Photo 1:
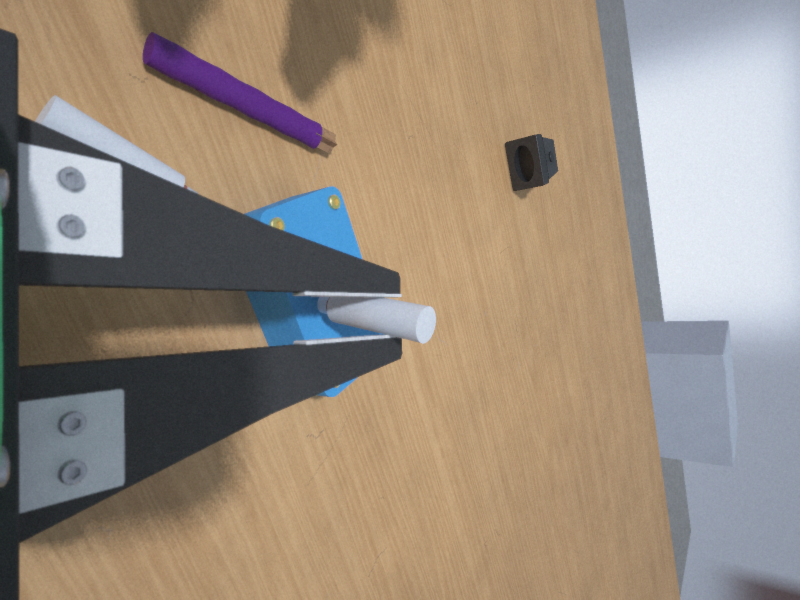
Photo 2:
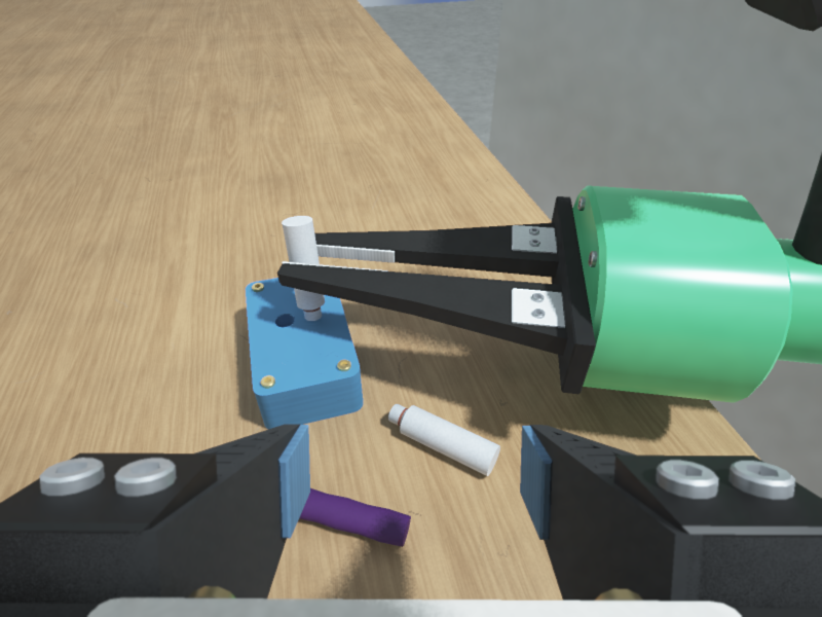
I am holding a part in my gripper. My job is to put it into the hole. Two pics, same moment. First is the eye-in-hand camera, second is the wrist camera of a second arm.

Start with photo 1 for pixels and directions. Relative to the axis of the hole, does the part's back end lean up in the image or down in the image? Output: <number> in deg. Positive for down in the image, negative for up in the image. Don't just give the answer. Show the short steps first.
Leading end at [324, 302]
30 mm back along its center line: [396, 318]
If it were straight, that would be at [392, 299]
The difference has a component of 19.5 px down in the image
At about 3.28 px/mm, that's 19.5 / 3.28 = 5.9 mm
Its back end leans asin(5.9 / 30) = 11° that way, so its leading end points up in the image
So: 11
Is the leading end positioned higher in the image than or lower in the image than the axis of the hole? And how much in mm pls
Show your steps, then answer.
Leading end at [324, 302], hole at [345, 295]
Gap along the axis ≈ 0.8 mm
Pushed straight in, it lands at [322, 303]
Its miss has a component of 6.3 px down in the image
Scale that way ≈ 2.85 px/mm
Offset = 6.3 / 2.85 = 2.2 mm
So: 2.2 mm lower
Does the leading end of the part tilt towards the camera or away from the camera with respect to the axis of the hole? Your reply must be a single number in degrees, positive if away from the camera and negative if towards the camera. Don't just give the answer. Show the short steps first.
Leading end at [324, 302]
30 mm back along its center line: [396, 318]
If it were straight, that would be at [392, 299]
The difference has a component of 4.1 px away from the camera
At about 2.06 px/mm, that's 4.1 / 2.06 = 2.0 mm
Its back end leans asin(2.0 / 30) = 4° that way, so its leading end points towards the camera
So: -4
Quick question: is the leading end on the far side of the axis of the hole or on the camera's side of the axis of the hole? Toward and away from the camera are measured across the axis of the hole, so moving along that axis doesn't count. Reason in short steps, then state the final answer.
Photo 1: leading end at [324, 302], hole at [345, 295]
Photo 2: leading end at [313, 316], hole at [284, 320]
Let g be the gap along the axis, d the offset away from photo 1's camera, and s the offset downward in photo 1
s ≈ 2.2 mm
In photo 1 it looks -7.4 mm out along the axis: 0.72 g + 0.7 d - 0.01 s = -7.4
In photo 2 it looks 11.4 mm across the axis (right is positive): -0.91 d + 0.41 s = 11.4
Solving: g = 1.0 mm, d = -11.5 mm
So: Camera's side
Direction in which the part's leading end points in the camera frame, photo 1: [-0.82, -0.15, 0.55]
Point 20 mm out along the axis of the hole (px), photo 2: [275, 281]
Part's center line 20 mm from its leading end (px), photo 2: [305, 272]
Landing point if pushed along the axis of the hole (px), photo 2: [313, 318]
